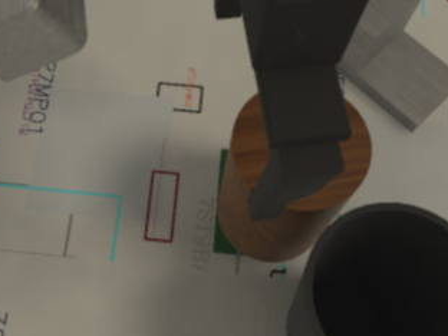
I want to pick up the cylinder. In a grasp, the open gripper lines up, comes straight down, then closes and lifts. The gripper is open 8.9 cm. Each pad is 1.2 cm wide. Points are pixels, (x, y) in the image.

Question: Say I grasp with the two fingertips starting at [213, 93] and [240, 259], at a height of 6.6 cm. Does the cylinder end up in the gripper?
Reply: No
